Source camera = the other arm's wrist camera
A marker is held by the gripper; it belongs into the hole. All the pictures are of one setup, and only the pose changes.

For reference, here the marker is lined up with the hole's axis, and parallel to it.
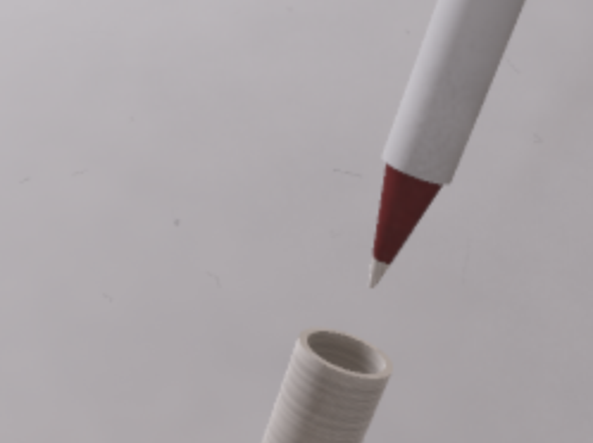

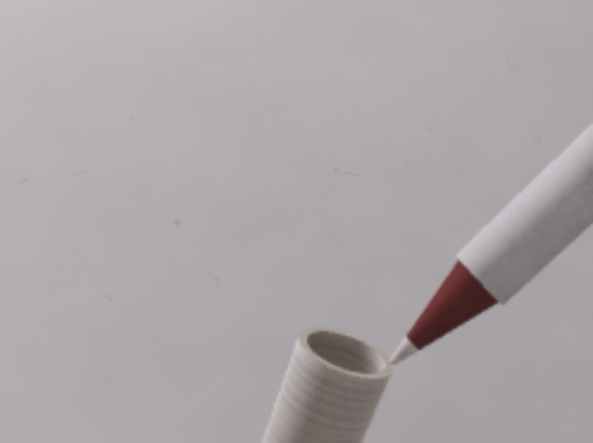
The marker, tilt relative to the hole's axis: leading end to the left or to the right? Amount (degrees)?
Left, 24 deg
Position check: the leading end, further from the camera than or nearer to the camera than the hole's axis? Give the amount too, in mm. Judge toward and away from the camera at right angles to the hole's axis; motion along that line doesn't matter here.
Nearer, 0.2 mm
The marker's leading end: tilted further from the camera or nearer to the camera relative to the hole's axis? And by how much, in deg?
Nearer, 12 deg
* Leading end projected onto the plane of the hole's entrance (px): (389, 369)
